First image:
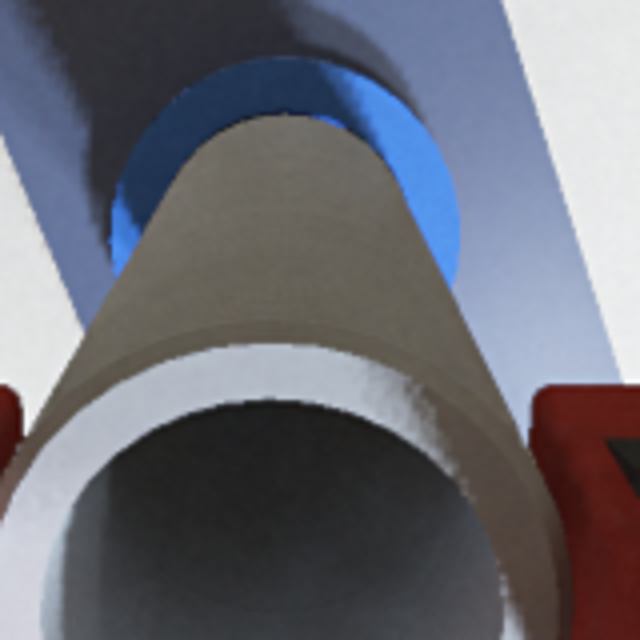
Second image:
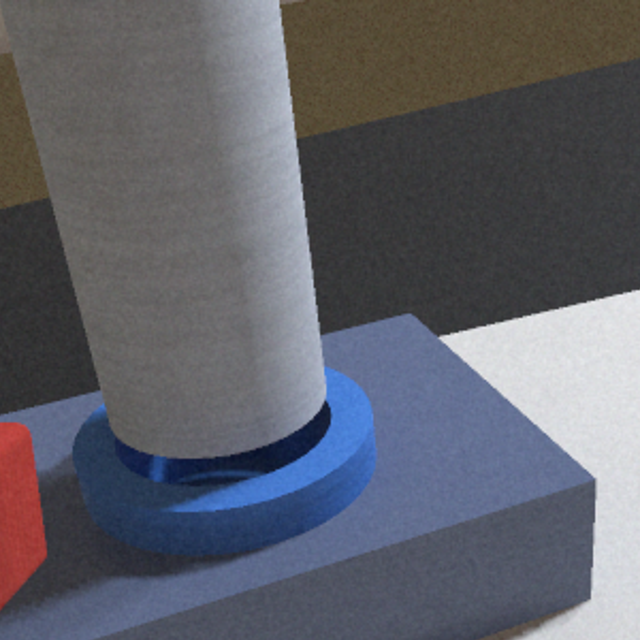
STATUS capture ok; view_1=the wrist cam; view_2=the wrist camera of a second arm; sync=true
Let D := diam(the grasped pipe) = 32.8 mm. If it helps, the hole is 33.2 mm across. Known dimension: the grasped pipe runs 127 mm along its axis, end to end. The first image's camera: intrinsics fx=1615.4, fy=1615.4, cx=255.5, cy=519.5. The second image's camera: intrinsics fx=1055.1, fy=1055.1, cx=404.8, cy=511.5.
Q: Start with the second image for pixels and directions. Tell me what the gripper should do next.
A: It's lined up and straight, so push it straight in.
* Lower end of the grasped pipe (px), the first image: [284, 245]
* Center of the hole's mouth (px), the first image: [285, 240]
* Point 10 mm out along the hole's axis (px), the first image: [284, 253]
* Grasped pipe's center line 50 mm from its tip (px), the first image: [282, 326]
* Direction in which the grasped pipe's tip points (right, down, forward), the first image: [0.02, -0.32, 0.95]
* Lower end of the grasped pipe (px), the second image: [218, 400]
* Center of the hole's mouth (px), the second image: [223, 425]
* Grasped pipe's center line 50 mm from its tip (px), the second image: [151, 46]
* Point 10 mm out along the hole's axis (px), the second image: [212, 367]
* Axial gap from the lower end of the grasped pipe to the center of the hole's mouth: 4.4 mm
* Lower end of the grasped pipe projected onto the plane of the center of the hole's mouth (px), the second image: [223, 425]
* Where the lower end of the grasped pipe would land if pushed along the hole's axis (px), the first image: [285, 240]
